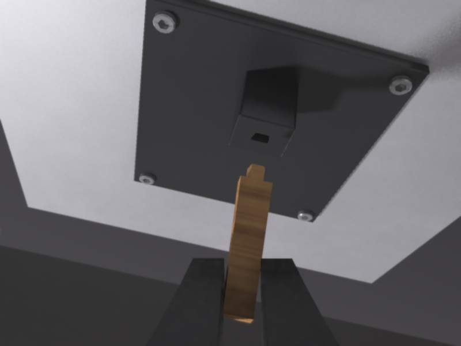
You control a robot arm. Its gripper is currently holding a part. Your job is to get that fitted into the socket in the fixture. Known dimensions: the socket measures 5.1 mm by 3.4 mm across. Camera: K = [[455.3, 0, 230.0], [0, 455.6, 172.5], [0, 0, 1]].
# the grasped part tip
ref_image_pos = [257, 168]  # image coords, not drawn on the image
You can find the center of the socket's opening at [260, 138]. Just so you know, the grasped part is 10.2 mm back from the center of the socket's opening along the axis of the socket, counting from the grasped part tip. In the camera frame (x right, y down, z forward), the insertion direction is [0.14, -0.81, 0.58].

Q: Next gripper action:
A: It's lined up and straight, so guide it straight in.
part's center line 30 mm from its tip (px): [242, 275]
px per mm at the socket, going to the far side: 2.4
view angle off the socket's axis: 50.0 degrees
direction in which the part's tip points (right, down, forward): [0.14, -0.80, 0.58]
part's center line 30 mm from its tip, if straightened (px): [243, 275]
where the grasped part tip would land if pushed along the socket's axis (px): [261, 138]
